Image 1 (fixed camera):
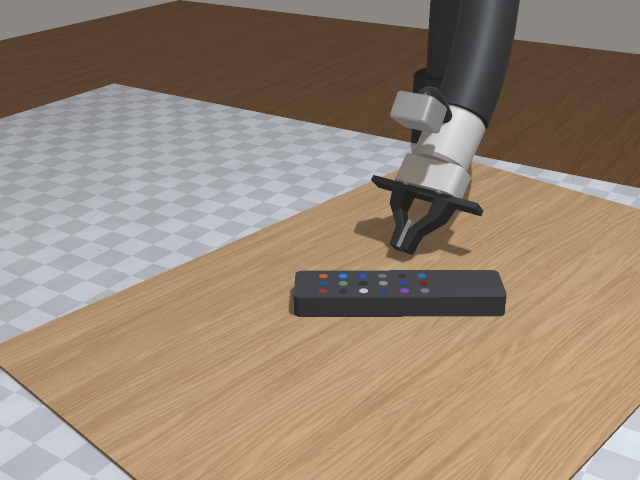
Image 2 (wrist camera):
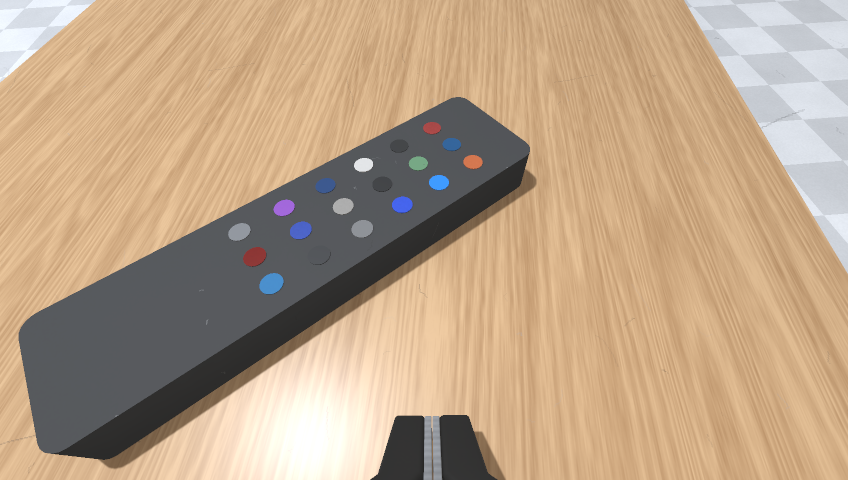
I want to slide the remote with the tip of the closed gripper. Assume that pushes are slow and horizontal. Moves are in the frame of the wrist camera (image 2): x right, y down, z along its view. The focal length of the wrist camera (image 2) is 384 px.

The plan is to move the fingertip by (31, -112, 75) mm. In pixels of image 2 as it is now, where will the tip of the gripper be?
(498, 103)

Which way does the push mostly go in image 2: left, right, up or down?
up

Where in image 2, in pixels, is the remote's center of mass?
(318, 239)

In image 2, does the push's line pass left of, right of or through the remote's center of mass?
Right of it

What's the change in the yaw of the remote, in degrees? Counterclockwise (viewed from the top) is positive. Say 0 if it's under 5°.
17
